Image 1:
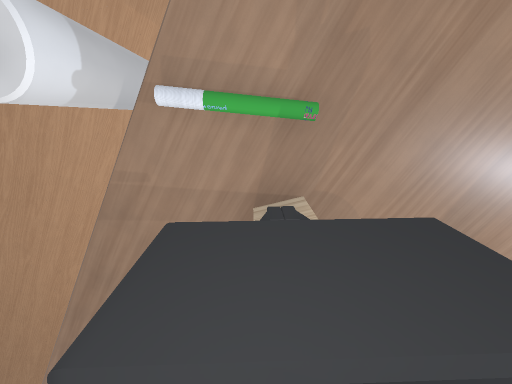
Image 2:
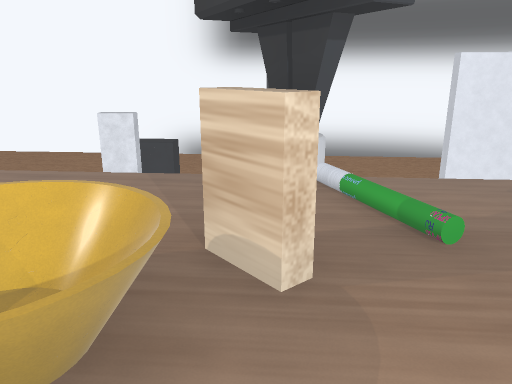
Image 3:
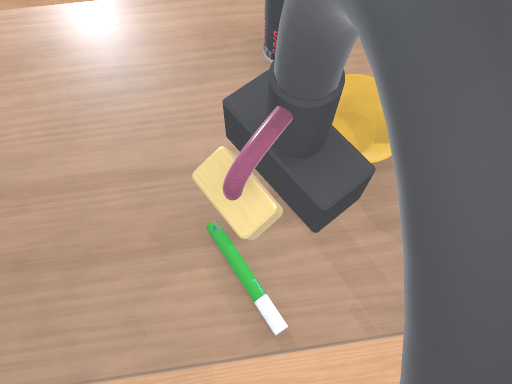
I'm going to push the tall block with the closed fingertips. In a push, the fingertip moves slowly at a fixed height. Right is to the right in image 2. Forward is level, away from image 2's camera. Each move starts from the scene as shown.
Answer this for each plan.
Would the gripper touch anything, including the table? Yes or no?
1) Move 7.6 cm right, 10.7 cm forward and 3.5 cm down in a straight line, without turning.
No
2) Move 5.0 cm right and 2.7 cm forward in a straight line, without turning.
No
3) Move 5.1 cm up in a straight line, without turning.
No
